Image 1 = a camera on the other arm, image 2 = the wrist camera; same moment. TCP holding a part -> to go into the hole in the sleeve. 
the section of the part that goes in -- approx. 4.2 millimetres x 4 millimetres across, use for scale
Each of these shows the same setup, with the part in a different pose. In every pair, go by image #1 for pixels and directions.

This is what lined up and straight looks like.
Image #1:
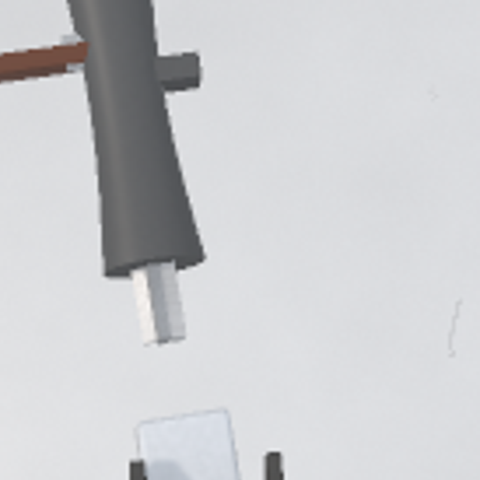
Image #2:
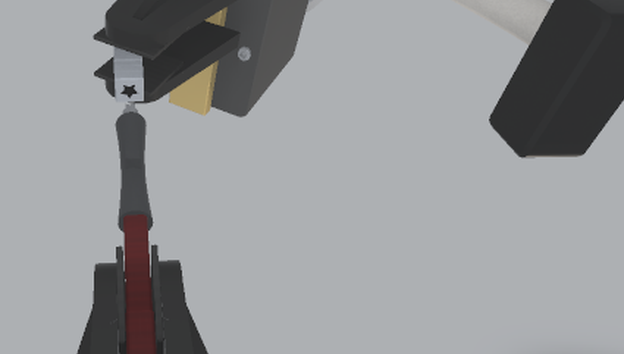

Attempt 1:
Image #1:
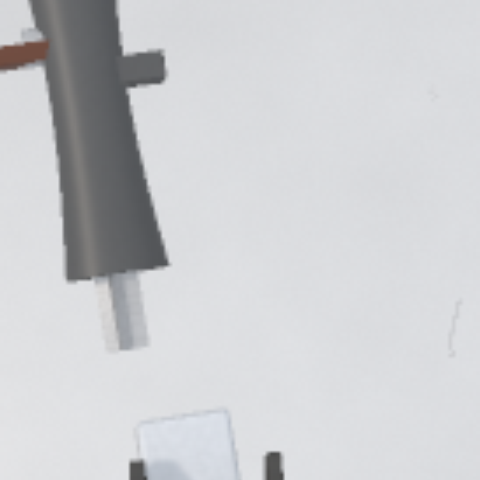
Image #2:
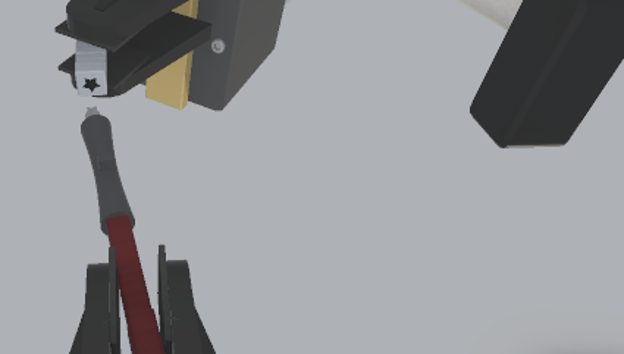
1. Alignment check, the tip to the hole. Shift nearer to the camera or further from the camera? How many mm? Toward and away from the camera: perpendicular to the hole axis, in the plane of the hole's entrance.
0.1 mm further
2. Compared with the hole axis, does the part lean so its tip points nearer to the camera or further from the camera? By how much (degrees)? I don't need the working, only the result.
9 degrees further
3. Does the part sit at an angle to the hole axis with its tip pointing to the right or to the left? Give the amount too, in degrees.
0 degrees
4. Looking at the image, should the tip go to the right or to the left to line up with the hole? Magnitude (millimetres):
3.5 mm right
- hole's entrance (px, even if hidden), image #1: [179, 417]
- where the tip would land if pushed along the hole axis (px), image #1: [142, 424]

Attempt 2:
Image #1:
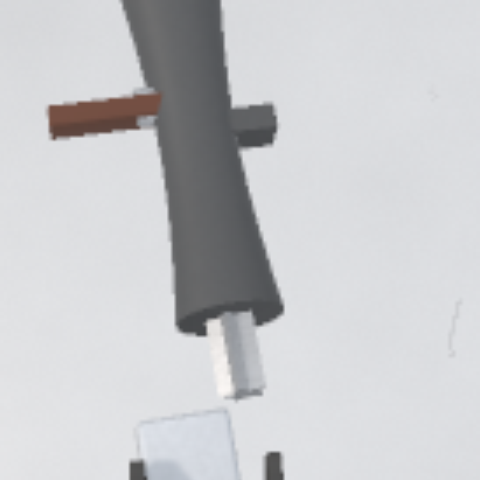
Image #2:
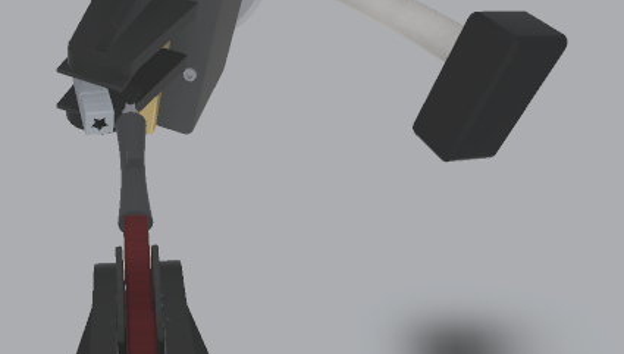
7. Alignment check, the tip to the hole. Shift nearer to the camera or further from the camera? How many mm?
8.0 mm further
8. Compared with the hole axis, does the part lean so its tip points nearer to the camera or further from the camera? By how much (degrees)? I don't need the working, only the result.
10 degrees nearer
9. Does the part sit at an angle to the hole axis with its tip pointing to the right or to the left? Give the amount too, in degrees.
1 degree right
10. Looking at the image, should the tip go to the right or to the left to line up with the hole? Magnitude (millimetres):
6.1 mm left
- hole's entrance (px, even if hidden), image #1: [179, 417]
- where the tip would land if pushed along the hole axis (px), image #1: [245, 399]

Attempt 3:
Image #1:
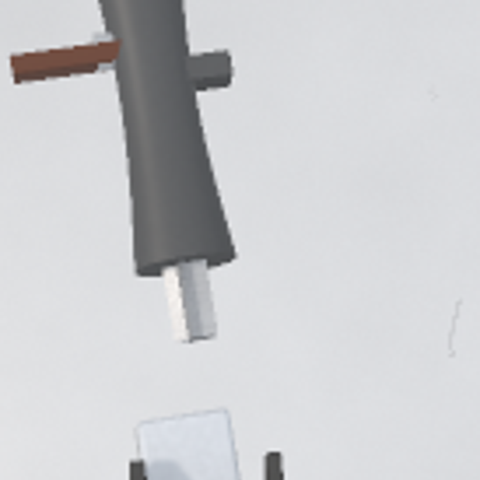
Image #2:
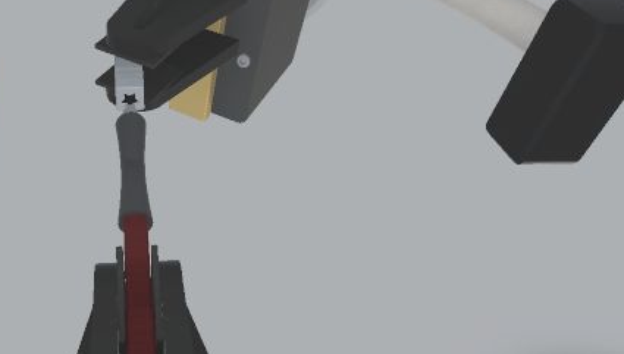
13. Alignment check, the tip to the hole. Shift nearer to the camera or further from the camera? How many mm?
0.3 mm nearer
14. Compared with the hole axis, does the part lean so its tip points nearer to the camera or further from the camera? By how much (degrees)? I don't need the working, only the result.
0 degrees
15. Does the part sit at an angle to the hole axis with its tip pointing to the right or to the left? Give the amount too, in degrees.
0 degrees
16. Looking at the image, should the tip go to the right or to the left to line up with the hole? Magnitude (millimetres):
2.9 mm left
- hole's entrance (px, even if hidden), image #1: [179, 417]
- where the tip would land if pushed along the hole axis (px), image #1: [210, 413]

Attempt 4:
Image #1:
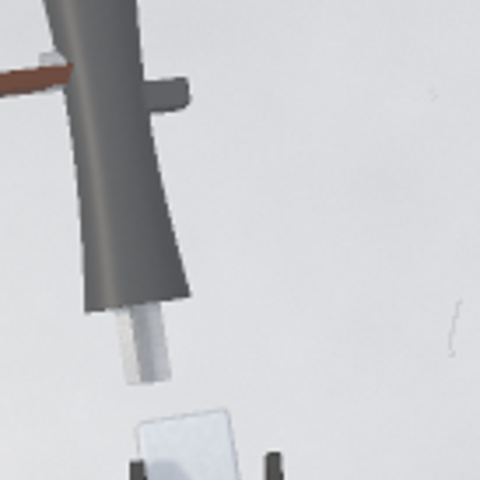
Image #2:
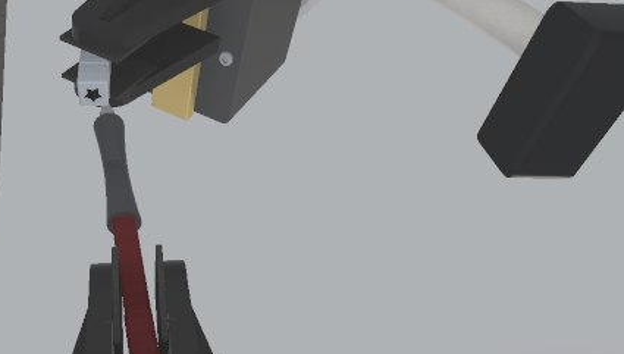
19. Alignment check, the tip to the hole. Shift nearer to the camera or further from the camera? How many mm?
3.8 mm further
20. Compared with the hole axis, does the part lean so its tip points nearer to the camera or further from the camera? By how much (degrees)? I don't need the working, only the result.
9 degrees further
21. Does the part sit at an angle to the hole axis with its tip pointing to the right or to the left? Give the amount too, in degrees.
1 degree left
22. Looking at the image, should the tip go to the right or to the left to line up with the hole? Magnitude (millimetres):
2.1 mm right
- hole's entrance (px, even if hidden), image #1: [179, 417]
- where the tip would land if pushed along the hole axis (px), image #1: [156, 418]
